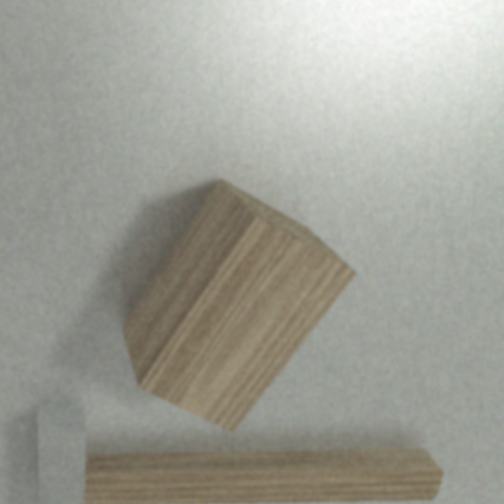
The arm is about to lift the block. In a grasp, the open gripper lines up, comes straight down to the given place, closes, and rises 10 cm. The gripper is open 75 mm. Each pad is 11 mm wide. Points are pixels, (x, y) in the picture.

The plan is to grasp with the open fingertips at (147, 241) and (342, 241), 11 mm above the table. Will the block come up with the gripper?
Yes.
